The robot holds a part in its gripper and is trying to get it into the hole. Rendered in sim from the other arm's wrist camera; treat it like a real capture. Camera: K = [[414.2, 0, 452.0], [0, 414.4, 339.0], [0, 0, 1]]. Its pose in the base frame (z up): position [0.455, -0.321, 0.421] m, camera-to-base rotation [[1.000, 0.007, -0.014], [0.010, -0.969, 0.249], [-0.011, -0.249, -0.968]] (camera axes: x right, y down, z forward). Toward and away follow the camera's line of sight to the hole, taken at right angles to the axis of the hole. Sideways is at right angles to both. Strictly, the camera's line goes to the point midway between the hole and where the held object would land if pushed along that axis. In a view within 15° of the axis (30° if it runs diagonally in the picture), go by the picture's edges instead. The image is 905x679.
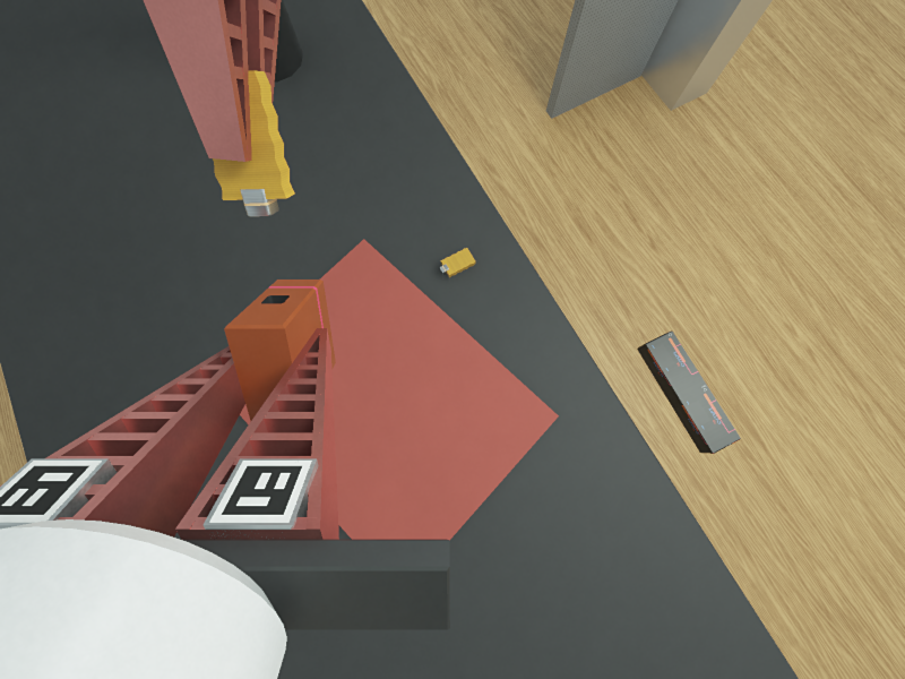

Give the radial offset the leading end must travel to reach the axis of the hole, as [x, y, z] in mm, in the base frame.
[-3.0, 1.2, -1.3]
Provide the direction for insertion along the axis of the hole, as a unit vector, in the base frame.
[0.00, -0.74, -0.67]
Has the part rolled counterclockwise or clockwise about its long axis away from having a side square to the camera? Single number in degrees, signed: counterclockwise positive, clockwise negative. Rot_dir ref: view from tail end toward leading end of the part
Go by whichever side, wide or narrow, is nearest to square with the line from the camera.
-27
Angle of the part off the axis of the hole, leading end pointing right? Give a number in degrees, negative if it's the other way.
3
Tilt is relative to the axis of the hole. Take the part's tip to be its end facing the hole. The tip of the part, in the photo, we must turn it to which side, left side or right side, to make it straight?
left
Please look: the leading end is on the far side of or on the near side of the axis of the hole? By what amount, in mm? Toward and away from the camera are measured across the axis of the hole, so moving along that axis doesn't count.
2.8 mm to the near side
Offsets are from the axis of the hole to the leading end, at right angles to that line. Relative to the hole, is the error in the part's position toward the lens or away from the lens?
Toward the lens
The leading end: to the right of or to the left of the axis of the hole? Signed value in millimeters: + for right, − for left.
1.9
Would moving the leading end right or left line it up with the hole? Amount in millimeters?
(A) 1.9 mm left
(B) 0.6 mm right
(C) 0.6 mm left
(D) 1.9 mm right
A
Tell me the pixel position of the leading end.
[263, 213]
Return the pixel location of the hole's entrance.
[275, 299]
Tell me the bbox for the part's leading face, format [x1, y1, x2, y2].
[246, 210, 280, 216]
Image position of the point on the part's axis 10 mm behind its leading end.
[255, 180]
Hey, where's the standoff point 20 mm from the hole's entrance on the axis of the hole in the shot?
[263, 243]
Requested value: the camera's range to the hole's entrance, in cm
16.1 cm
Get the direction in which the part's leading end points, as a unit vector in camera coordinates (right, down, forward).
[0.04, 0.86, 0.51]
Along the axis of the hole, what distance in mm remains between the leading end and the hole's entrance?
30.2 mm
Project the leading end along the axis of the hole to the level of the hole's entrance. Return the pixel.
[282, 301]
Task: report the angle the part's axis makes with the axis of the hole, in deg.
4
